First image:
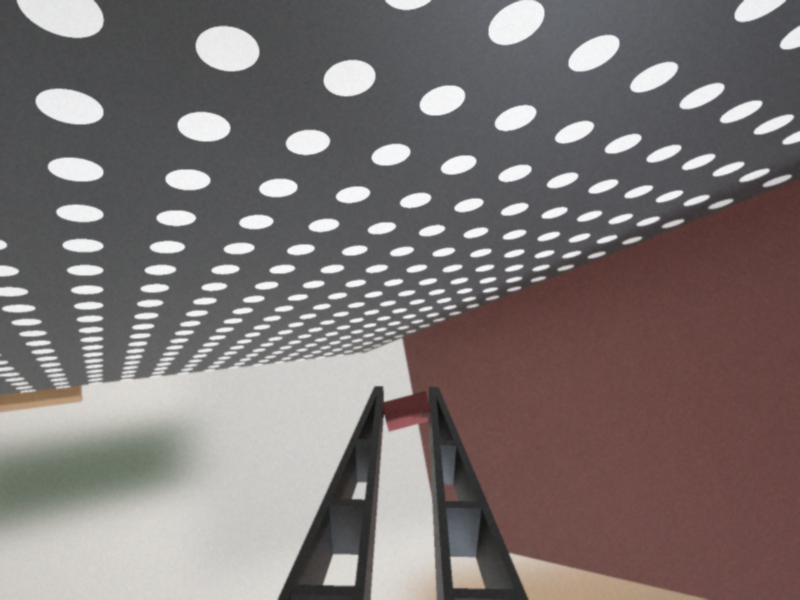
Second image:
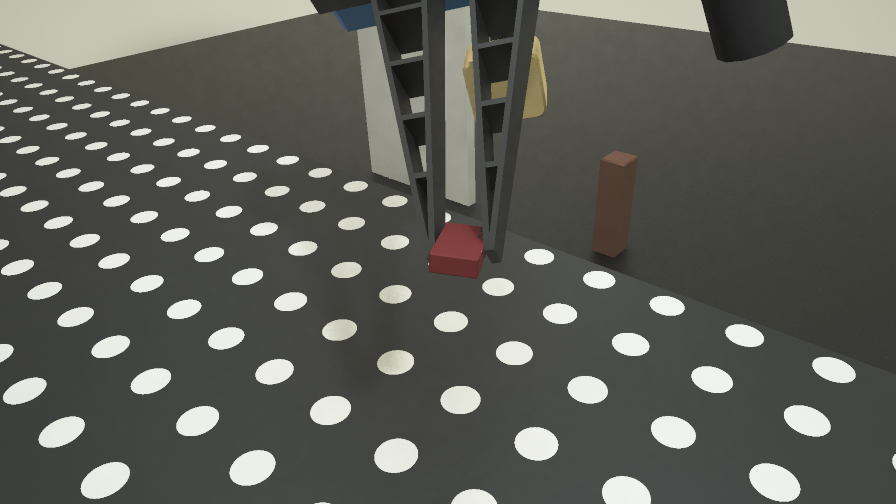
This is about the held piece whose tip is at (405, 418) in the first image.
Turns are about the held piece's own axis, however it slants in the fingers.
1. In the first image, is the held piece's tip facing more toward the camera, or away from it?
away

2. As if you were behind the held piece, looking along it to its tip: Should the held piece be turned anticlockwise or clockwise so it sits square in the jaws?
clockwise
